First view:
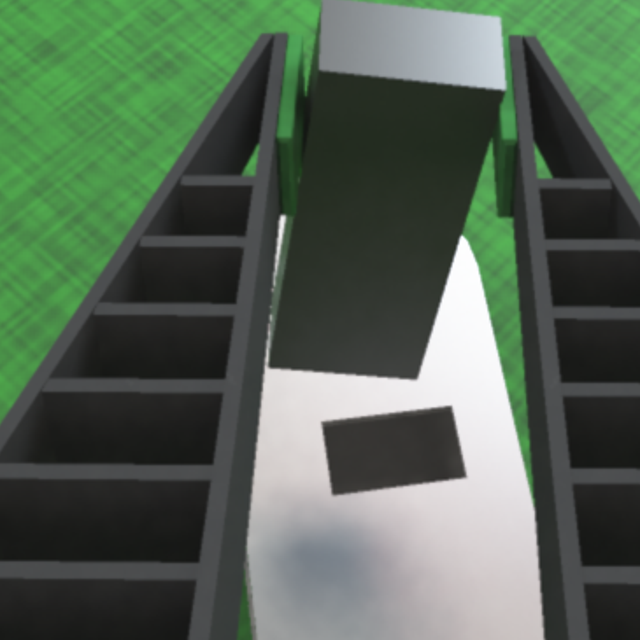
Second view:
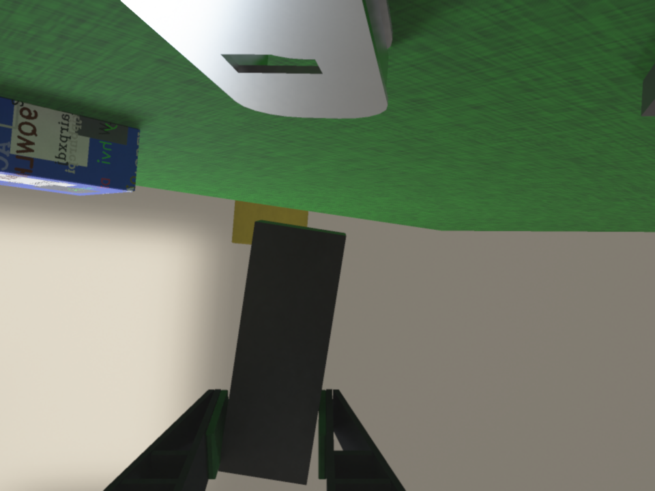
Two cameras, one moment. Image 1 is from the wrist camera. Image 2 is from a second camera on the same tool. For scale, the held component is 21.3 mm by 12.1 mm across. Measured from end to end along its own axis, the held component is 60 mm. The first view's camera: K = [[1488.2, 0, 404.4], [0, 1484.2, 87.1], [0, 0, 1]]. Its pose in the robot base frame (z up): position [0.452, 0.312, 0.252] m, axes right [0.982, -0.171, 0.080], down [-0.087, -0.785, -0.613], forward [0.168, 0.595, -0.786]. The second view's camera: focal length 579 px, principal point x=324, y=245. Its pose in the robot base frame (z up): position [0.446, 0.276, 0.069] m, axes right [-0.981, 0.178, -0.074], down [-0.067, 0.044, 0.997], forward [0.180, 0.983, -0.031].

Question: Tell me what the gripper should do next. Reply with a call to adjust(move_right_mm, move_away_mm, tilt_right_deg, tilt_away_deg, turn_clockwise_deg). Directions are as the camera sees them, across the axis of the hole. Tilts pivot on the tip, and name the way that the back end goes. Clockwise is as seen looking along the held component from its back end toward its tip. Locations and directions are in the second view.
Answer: adjust(-10.0, 1.9, 4, -6, -10)
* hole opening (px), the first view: x=393, y=449
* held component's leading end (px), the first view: x=343, y=338
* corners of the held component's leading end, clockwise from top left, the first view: x=271, y=298, x=416, y=310, x=417, y=380, x=267, y=368
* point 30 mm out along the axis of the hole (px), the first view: x=408, y=365
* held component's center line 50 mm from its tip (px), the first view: x=398, y=102
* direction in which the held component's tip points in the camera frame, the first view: [-0.16, 0.69, 0.71]
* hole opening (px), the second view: x=273, y=64
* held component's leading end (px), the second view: x=302, y=227
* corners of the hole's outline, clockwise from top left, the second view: x=220, y=54, x=312, y=54, x=322, y=74, x=238, y=72
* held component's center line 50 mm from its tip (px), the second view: x=271, y=427
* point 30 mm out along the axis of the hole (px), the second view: x=263, y=186
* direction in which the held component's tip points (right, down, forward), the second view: [0.15, -0.99, -0.08]
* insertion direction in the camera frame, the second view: [0.07, -1.00, 0.03]
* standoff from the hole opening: 39 mm
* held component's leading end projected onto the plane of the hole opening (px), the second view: x=314, y=65
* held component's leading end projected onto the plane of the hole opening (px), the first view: x=332, y=453
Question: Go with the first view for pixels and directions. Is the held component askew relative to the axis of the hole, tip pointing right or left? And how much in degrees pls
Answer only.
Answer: left, 4°
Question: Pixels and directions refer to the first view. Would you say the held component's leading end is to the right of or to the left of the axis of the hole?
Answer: left
